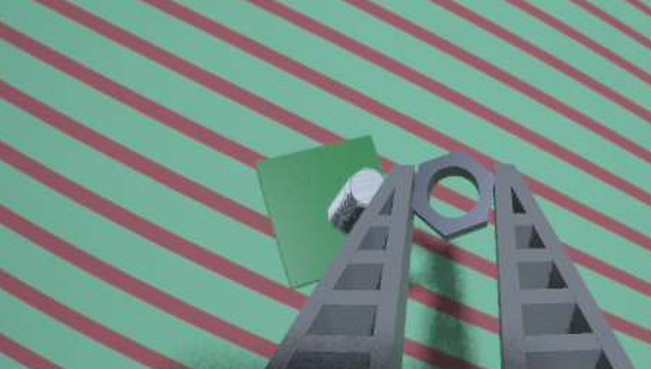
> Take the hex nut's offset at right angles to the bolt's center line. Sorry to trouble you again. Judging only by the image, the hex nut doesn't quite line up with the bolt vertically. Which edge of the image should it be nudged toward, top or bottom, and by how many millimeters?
Top, 7.6 mm
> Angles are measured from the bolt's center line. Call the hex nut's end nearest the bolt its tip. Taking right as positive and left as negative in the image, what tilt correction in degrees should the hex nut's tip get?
-22°
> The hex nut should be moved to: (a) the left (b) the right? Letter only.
a
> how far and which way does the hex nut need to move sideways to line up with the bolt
14.1 mm left
